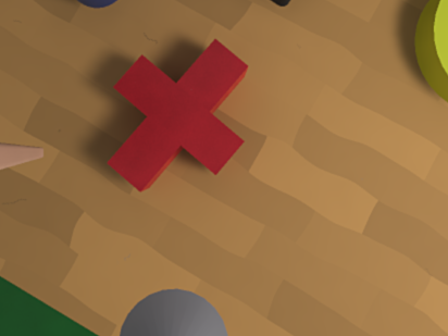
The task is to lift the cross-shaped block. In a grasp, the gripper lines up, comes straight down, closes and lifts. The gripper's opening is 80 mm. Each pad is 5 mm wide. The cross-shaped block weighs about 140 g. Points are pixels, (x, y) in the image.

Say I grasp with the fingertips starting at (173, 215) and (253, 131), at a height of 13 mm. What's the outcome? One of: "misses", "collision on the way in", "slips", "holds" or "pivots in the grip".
holds
